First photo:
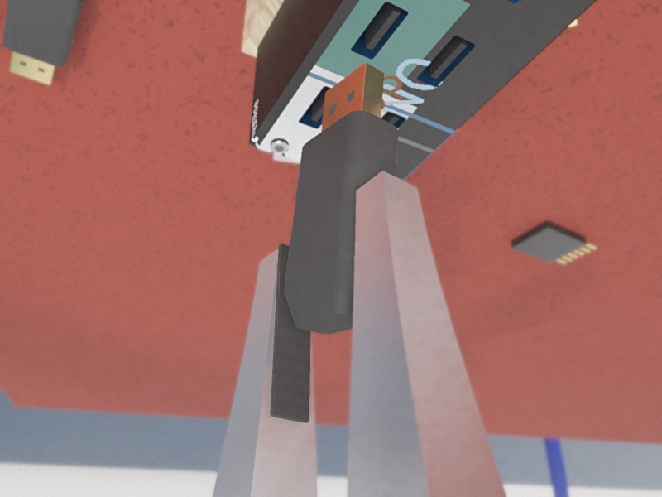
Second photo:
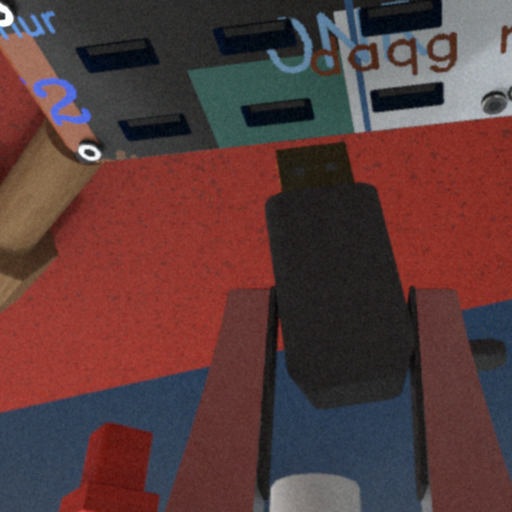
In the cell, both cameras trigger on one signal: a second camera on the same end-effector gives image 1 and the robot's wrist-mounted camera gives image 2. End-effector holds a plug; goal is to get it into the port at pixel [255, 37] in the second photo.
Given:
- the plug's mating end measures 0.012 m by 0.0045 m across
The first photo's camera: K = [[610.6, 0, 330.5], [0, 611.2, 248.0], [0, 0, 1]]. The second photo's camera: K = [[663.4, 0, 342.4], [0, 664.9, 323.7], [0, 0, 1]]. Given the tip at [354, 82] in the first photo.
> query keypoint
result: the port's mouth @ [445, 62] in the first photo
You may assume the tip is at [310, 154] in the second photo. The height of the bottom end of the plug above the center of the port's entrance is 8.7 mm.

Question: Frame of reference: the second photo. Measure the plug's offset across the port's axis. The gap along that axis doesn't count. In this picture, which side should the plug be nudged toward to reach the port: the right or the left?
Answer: It should be nudged toward the left.
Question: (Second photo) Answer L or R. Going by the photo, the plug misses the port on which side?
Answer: R
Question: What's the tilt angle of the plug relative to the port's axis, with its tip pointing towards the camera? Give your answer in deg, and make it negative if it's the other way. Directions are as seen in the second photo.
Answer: -2
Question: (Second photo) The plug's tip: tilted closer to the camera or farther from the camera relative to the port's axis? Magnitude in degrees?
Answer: Farther, 2°
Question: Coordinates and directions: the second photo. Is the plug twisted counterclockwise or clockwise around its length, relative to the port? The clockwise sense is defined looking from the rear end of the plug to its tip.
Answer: Clockwise
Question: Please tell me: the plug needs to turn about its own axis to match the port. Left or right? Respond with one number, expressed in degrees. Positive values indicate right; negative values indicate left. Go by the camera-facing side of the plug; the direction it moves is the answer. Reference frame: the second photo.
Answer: -9
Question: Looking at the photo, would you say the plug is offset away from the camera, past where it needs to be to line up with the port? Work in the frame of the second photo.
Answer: Yes
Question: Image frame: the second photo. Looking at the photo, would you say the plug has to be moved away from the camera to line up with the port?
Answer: No
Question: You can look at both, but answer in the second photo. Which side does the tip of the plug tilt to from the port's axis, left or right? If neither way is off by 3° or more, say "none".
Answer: Left
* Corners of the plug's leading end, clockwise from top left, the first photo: [324, 91], [365, 60], [385, 72], [343, 102]
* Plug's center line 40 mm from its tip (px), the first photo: [334, 289]
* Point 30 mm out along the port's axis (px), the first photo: [461, 187]
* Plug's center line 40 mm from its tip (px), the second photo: [350, 357]
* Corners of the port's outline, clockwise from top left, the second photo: [211, 28], [291, 17], [298, 46], [221, 56]
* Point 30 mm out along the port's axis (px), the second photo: [240, 181]
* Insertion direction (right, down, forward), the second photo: [0.00, -0.86, 0.51]
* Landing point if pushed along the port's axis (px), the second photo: [312, 118]
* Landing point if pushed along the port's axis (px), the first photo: [353, 49]
